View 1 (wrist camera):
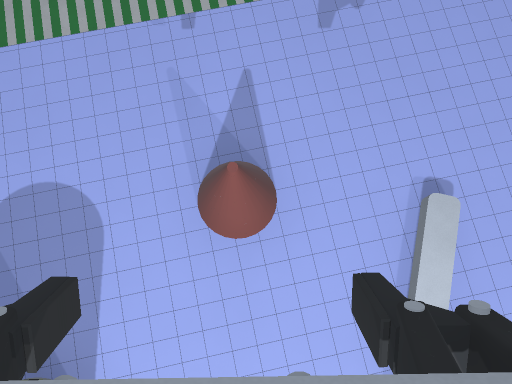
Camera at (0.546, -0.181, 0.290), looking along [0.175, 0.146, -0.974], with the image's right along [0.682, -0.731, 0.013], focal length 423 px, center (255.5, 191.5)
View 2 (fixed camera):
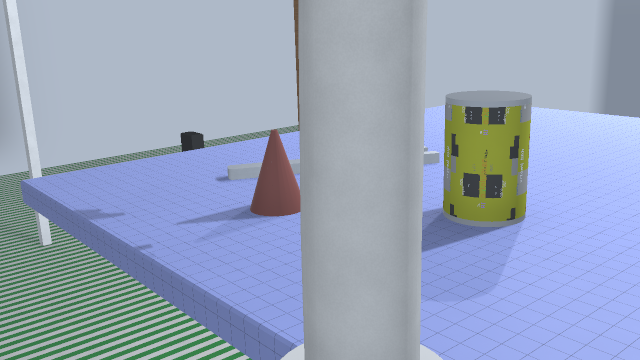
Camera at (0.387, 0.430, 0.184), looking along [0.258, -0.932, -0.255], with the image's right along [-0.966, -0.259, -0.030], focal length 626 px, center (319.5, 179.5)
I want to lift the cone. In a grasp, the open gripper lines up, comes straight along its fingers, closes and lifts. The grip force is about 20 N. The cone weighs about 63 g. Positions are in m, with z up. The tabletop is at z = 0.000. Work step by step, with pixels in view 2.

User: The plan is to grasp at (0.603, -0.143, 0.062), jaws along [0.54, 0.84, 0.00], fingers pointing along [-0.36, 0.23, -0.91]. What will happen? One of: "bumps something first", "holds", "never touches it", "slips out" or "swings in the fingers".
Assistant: Open fingertips: (228, 150) and (293, 137)
Their height above the table: 0.062 m
Way in: clear.
Between the pads: nothing. They close 0.010 m to the side of it.
Answer: never touches it
